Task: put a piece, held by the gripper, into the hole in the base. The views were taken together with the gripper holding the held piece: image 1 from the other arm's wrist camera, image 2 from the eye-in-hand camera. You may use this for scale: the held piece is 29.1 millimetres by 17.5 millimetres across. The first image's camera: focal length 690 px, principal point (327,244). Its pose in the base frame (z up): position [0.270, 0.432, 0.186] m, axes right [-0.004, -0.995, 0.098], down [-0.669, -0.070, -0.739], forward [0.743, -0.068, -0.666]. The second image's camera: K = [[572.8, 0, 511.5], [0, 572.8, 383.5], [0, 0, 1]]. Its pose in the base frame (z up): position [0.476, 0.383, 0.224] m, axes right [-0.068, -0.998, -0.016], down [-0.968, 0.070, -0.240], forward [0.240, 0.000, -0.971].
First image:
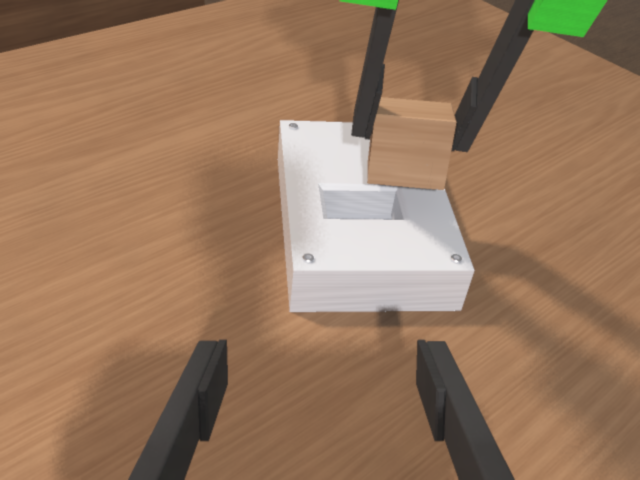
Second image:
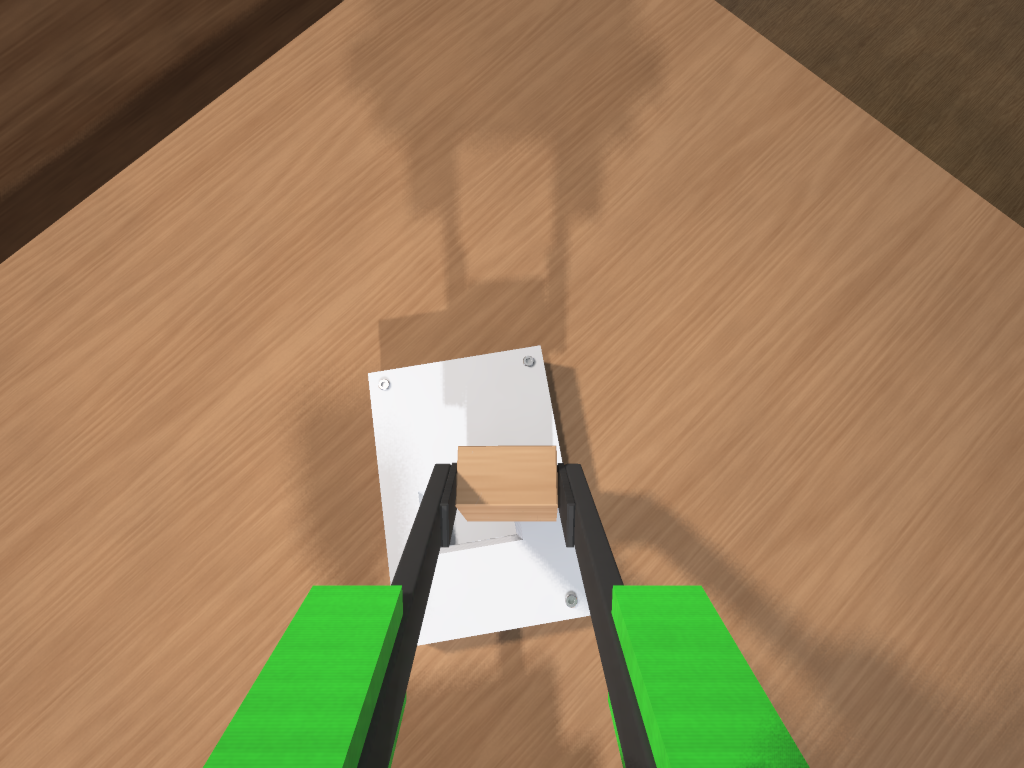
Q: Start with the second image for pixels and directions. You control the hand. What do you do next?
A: Tilt the piece's tail end 2 deg right and 9 deg down in the image, pivoting on its leading end. Turn it 10 deg counterclockwise, as seen from its tail end. Shift the piece 15 mm left and 6 mm down in the image. Then push it straight in.
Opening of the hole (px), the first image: (363,201)
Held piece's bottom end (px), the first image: (404,176)
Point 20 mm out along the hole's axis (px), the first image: (370,159)
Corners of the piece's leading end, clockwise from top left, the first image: (367,163), (440,169), (443,190), (367,184)
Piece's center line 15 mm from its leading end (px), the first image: (409,141)
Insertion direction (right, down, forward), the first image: [-0.10, 0.74, 0.67]
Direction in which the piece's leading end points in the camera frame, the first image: [-0.07, 0.84, 0.54]
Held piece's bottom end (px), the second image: (511,494)
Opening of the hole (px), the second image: (469,515)
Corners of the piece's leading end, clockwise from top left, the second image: (469,469), (555,468), (556,521), (467,521)
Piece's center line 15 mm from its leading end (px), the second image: (509,484)
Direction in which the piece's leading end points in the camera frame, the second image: [0.05, 0.39, 0.92]
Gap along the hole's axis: 9 mm
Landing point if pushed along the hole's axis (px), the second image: (512,496)
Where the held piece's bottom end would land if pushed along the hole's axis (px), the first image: (400,195)
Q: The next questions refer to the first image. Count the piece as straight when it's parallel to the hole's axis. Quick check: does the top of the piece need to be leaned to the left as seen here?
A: No.
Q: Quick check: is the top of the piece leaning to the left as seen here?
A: Yes.
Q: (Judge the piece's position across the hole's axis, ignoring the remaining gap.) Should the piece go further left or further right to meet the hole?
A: left
